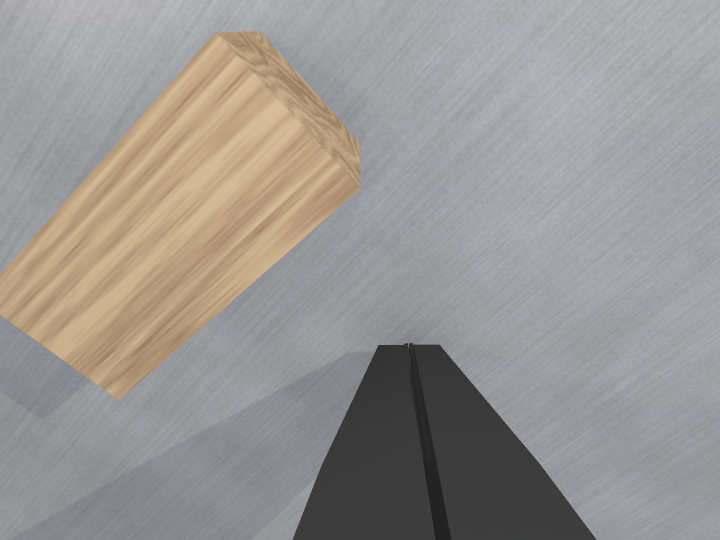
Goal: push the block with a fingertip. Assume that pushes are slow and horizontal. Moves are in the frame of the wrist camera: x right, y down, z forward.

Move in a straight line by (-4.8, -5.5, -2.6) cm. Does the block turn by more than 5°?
Yes
